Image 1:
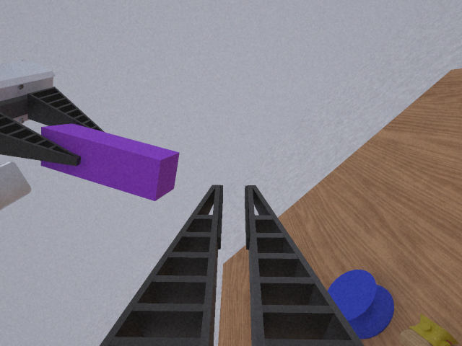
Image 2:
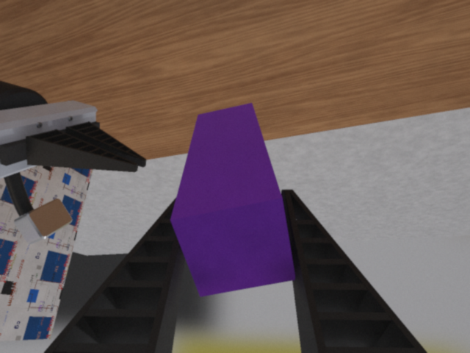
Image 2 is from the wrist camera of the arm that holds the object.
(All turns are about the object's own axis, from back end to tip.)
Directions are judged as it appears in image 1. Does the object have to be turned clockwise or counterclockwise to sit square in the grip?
counterclockwise

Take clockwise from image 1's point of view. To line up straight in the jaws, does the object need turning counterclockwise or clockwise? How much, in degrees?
12° counterclockwise

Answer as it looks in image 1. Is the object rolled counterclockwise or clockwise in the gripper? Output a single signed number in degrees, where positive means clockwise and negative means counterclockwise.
12

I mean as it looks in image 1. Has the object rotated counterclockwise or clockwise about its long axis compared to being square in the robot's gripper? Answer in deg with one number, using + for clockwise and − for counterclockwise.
12
